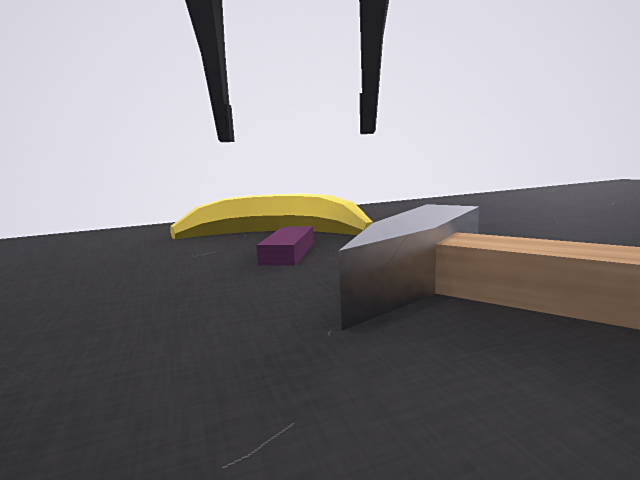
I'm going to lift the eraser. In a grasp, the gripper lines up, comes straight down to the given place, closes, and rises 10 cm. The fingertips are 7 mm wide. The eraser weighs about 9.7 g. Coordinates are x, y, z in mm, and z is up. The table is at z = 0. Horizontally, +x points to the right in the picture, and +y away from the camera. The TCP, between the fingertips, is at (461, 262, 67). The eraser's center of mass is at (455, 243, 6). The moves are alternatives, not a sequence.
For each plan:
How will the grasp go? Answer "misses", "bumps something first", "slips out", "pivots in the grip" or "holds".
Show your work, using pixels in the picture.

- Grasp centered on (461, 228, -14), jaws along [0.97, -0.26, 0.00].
Open fingertips: (233, 279) and (370, 285)
Their height above the table: -14 mm
Way in: a finger hits the table at (227, 259).
Answer: bumps something first

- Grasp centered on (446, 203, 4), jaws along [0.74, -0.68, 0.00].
Open fingertips: (218, 254) and (325, 280)
Their height above the table: 4 mm
Way in: clear.
Between the pads: nothing. They close 4 mm to the side of it.
Answer: misses

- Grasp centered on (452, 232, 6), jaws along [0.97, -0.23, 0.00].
Open fingertips: (216, 246) and (352, 248)
Their height above the table: 6 mm
Way in: clear.
The fingers overlap it by 5 mm from their tips.
Width at the pads: 20 mm
Once gripped, the pads press on it head-on.
Weight: about 9.7 g
Center of mass: (288, 244), 11 mm horizontally from the middle of where it's gripped
The pads can hold that.
Answer: holds
